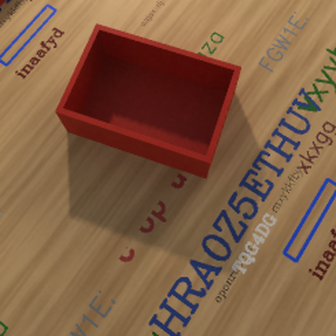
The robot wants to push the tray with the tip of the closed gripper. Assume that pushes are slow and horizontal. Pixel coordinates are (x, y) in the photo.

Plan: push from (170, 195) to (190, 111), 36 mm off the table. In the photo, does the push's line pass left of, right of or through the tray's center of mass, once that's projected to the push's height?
Right of it

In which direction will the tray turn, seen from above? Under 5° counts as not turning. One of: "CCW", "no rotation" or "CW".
CCW
